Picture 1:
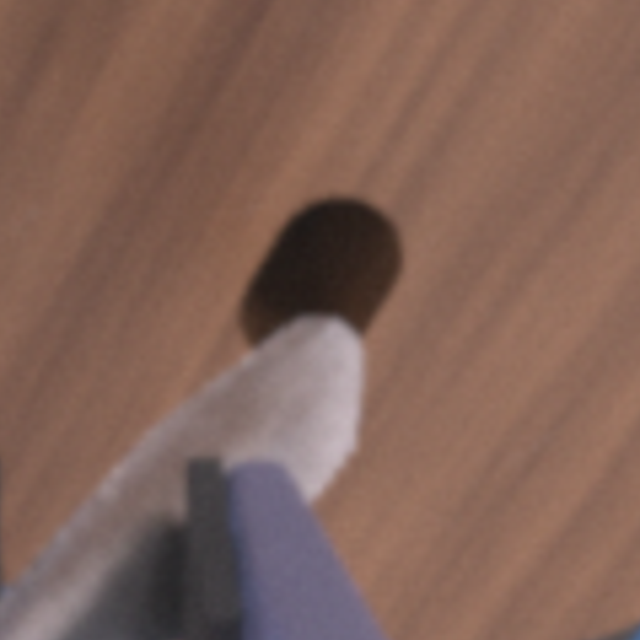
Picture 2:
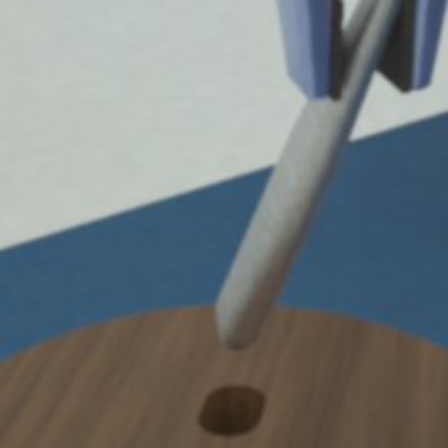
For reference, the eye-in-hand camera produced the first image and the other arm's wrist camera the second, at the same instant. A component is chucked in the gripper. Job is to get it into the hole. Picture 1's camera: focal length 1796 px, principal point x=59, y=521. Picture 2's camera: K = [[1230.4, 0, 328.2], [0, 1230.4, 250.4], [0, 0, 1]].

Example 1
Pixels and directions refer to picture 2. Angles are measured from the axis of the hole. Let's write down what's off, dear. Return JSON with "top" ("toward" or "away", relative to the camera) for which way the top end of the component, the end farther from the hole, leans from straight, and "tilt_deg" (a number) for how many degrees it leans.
{"top": "toward", "tilt_deg": 8}

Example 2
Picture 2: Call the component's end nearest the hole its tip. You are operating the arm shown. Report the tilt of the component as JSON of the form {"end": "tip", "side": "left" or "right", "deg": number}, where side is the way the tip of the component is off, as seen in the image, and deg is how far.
{"end": "tip", "side": "left", "deg": 20}

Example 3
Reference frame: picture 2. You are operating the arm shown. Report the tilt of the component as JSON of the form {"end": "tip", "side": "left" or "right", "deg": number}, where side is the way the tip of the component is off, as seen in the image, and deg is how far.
{"end": "tip", "side": "left", "deg": 20}

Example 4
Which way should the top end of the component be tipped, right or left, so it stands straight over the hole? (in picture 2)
It should be tipped left.

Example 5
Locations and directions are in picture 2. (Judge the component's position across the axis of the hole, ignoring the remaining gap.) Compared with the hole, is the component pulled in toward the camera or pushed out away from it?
Pushed out

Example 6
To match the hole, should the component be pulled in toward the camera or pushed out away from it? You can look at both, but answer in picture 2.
Pulled in

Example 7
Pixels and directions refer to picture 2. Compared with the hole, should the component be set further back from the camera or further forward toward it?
Further forward

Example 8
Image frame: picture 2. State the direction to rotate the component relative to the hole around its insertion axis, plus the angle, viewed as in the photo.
clockwise, 27°

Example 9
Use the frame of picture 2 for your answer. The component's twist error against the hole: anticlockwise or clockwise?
The twist error is anticlockwise.

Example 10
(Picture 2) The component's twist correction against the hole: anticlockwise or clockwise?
The twist correction is clockwise.
